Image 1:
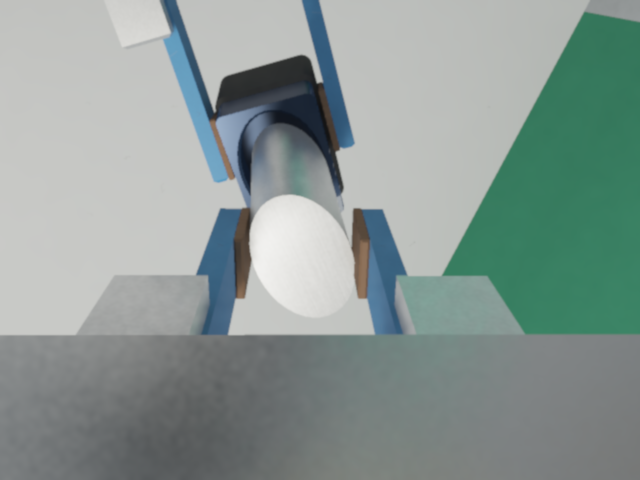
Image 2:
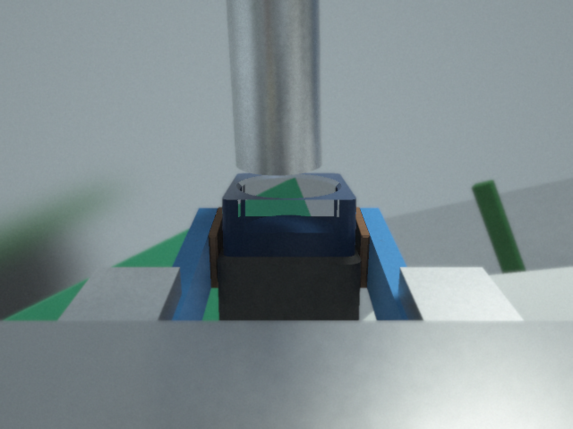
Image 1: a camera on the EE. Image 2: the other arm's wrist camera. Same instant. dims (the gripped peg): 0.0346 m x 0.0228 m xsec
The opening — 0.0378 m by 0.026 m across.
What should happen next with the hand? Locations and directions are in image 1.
Tilt the gripped peg's tail end 3.3° further from the camera, pivoting on its tip. Twist it 6.0° clockwise, as seen from its tail end. Shift the gripped peg 2.7 mm to the left. Then push it straight in.

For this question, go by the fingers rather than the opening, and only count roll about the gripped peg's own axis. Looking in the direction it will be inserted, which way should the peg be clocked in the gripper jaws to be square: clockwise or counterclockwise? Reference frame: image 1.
Clockwise
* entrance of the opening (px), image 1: (283, 168)
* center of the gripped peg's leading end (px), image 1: (292, 174)
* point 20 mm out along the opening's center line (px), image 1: (284, 196)
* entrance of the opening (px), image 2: (288, 184)
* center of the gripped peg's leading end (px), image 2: (278, 162)
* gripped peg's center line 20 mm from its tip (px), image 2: (275, 85)
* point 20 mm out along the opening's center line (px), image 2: (288, 108)
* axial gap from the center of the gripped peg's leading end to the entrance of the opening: 5.7 mm
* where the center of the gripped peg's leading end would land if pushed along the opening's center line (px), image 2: (278, 184)
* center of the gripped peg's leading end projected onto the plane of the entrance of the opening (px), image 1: (291, 167)
